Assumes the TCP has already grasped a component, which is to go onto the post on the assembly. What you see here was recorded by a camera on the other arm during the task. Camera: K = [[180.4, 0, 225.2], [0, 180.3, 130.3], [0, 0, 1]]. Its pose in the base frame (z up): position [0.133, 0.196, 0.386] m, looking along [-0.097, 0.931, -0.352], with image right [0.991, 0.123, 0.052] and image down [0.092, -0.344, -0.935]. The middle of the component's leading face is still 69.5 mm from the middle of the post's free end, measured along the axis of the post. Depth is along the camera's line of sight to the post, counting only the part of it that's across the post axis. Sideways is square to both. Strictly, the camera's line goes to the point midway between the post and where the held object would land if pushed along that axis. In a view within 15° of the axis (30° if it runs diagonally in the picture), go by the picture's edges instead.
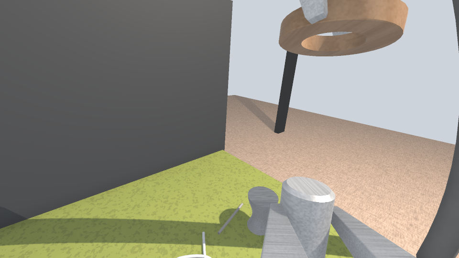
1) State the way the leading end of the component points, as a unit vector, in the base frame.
[-0.02, -0.20, -0.98]
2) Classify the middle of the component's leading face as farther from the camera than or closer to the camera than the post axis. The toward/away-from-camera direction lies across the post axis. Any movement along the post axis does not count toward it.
farther
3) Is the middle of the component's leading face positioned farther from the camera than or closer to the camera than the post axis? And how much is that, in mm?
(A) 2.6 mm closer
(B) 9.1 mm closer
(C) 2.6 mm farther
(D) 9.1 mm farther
C
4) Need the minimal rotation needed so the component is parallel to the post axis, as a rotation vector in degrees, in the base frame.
[1, -2, 0]
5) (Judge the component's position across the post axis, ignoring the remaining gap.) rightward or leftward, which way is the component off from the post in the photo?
rightward
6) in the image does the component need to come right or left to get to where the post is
left
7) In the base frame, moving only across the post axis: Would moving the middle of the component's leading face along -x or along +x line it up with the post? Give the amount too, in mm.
-x, 2.4 mm
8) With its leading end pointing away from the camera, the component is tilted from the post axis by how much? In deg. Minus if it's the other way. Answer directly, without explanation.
-1
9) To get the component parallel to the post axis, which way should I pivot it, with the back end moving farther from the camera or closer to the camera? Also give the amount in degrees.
closer, 1°
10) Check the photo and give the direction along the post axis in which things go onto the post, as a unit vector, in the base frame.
[0.02, -0.19, -0.98]
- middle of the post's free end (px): (307, 185)
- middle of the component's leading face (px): (331, 42)
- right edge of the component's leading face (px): (399, 39)
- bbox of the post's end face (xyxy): [286, 176, 331, 195]
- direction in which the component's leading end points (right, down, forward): [-0.09, 0.98, 0.16]
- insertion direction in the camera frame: [-0.05, 0.98, 0.17]
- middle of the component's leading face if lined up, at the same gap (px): (328, 41)
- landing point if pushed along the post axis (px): (311, 184)
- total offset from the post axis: 3.1 mm
